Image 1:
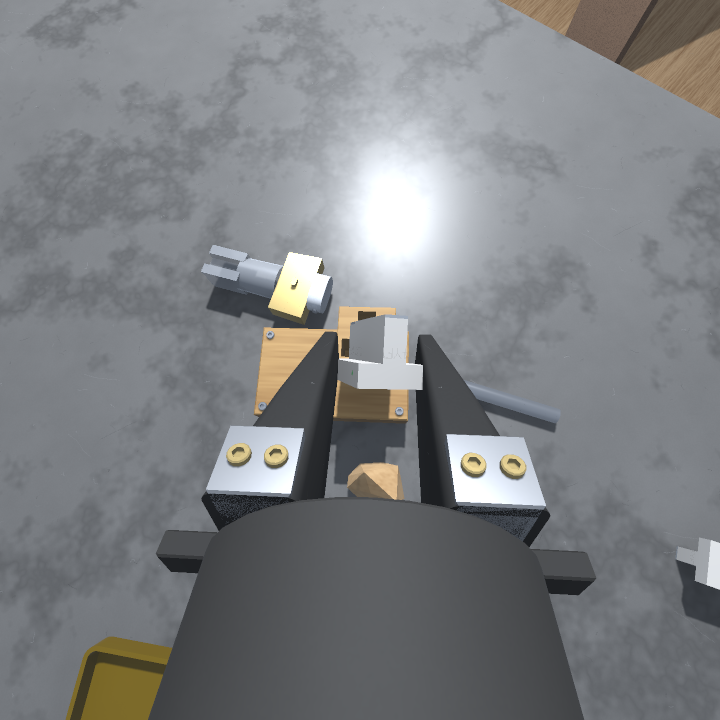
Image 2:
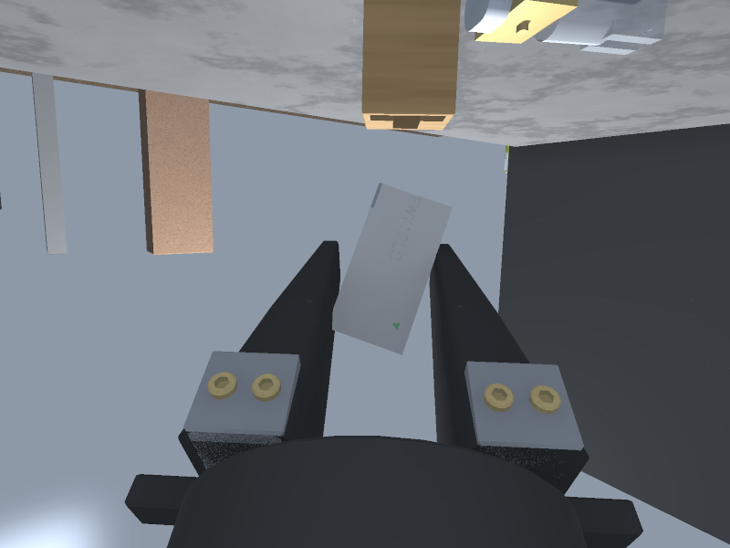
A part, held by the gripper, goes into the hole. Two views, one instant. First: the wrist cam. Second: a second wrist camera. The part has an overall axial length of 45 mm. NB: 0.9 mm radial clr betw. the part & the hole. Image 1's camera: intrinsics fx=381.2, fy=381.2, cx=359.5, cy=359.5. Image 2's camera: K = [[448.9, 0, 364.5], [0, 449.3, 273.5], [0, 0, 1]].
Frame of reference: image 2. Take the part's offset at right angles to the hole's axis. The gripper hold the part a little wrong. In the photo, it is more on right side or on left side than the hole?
Right side
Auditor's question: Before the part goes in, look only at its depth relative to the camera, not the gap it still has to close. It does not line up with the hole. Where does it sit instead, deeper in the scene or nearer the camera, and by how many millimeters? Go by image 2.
Nearer the camera, 17.2 mm
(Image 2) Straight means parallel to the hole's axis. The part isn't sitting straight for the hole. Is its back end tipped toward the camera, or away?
Toward
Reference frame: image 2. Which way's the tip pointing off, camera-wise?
Away from the camera.
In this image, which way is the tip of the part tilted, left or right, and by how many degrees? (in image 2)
Right, 17 degrees
